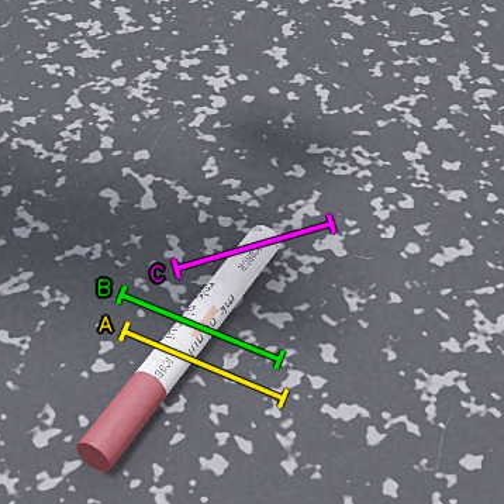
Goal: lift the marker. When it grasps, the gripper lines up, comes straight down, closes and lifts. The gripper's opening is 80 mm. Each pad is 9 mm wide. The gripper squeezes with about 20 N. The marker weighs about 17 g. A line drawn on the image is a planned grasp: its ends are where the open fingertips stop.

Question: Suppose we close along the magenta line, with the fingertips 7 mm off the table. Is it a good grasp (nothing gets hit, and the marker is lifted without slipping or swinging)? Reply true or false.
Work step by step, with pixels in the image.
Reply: Open fingertips: [176, 268] and [331, 223]
Way in: clear.
The fingers overlap it by 9 mm from their tips.
They meet a corner or a slope.
That's too steep for friction to hold.
Answer: false
